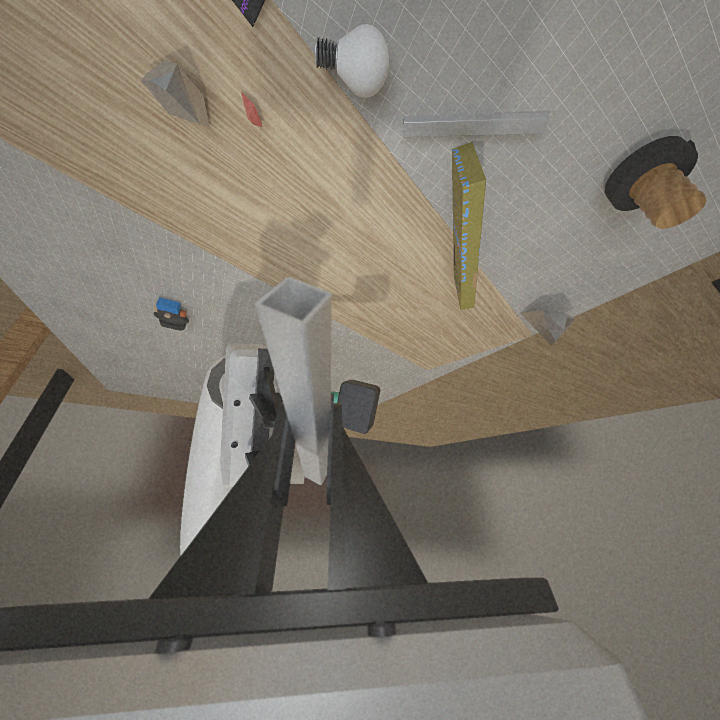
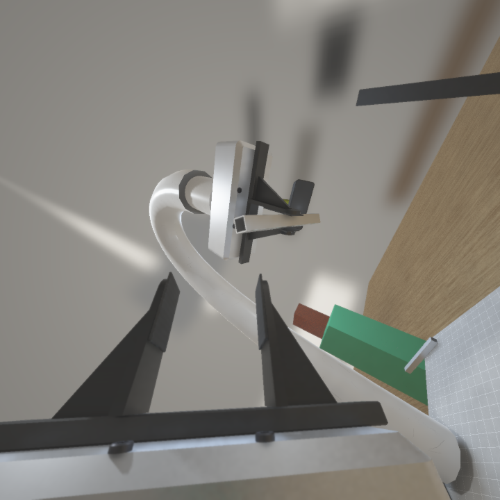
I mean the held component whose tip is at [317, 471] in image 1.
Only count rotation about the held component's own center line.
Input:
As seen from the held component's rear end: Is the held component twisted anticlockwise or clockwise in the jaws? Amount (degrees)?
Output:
Clockwise, 27°
